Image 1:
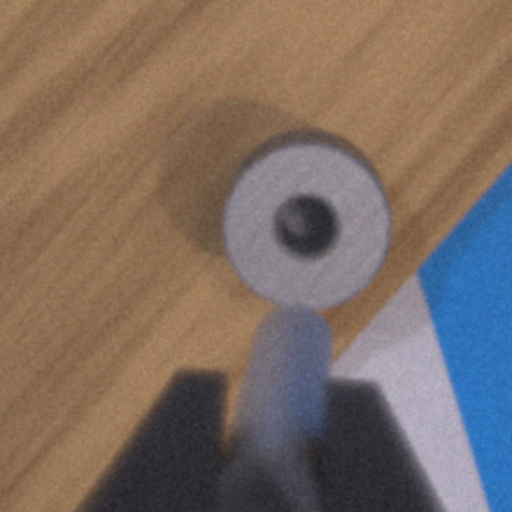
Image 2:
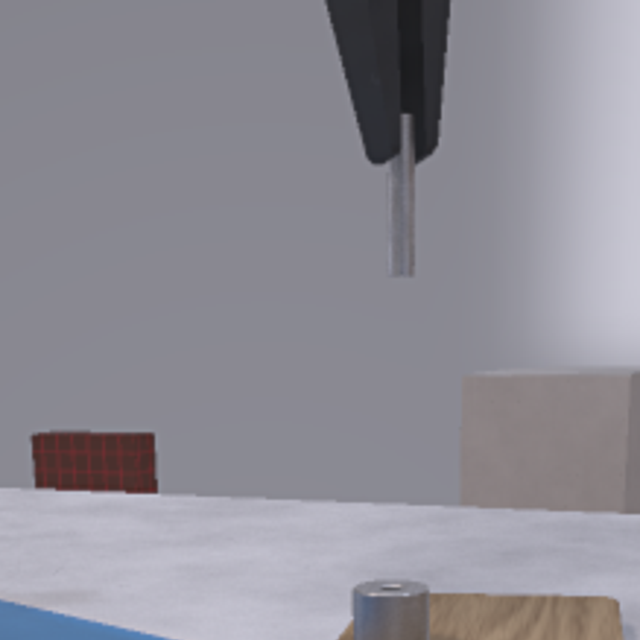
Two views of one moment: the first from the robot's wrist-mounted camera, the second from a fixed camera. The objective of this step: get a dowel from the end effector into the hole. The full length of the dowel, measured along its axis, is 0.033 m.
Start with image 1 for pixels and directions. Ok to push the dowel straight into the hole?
Not yet. Tilt the dowel's tail end 2° to the right and 3° toward the top of the picture, pivoting on its tip. Shift the dowel 0.9 mm to the right and 2.8 mm toward the bottom of the picture. Then push it straight in.
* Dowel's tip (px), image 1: (293, 343)
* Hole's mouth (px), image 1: (306, 227)
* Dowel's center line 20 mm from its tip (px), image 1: (278, 428)
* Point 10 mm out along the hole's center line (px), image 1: (306, 242)
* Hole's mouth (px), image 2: (391, 586)
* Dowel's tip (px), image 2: (400, 276)
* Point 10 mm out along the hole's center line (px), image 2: (391, 545)
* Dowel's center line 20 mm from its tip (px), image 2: (401, 181)
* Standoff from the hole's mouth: 70.7 mm
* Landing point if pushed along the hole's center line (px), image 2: (400, 588)
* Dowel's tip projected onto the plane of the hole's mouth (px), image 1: (298, 202)
